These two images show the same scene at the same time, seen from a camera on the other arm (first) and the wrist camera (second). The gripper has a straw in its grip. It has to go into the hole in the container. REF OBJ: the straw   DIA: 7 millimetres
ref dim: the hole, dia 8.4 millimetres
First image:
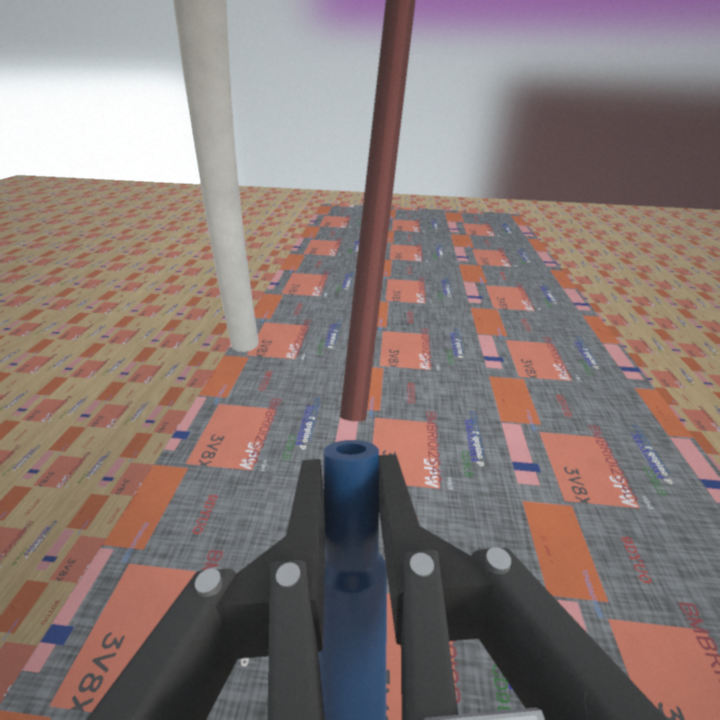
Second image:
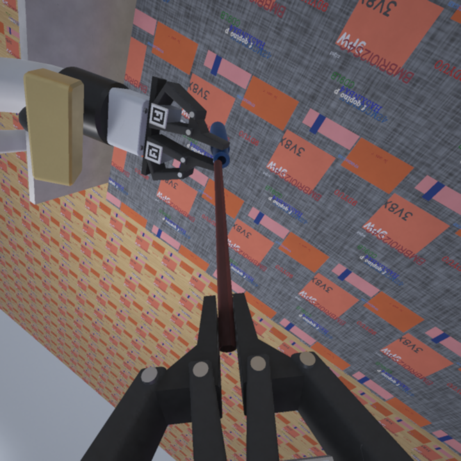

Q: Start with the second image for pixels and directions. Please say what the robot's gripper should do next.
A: Tilt the straw's back end 7° toward the viewer, pivoting on its tip. Move the straw 3.6 mm to the right and 0.9 mm away from the viewer. Then slide it straight in.
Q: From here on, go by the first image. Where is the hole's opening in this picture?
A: [351, 448]
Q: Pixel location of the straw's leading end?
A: [352, 417]
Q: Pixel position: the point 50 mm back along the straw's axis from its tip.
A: [375, 221]
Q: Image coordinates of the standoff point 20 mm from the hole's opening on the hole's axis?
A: [350, 377]
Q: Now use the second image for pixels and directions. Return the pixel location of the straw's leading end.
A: [217, 163]
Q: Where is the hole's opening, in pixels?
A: [221, 160]
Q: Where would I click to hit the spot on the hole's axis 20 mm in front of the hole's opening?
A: [222, 168]
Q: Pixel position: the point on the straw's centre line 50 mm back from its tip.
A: [219, 195]
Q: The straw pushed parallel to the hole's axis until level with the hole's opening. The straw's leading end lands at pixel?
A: [217, 159]
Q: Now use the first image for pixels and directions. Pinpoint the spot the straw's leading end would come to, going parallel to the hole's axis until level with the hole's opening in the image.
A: [353, 453]
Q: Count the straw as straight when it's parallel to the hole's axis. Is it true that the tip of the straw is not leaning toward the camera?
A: No
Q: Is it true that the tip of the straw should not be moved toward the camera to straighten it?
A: Yes
